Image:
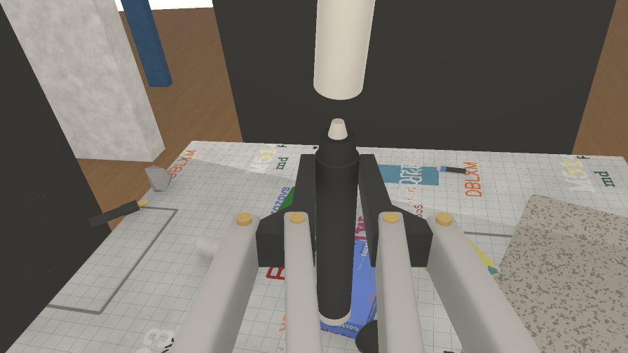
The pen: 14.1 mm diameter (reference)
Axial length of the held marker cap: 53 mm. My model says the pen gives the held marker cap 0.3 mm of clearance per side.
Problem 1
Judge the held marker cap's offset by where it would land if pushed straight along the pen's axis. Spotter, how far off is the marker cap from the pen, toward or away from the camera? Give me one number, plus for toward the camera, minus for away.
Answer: -5.0 mm
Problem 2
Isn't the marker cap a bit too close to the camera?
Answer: No
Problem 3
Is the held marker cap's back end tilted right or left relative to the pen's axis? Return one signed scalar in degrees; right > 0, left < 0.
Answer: 4
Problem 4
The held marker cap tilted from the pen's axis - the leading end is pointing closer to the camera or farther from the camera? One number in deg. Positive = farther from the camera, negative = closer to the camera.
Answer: 9
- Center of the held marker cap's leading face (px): [338, 85]
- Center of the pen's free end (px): [337, 121]
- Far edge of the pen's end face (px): [338, 118]
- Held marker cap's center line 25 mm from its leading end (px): [344, 15]
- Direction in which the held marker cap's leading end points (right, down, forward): [-0.04, 0.70, 0.71]
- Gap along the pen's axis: 1.10 cm
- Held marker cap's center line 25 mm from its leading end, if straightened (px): [339, 10]
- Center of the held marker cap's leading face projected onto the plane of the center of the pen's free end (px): [337, 114]
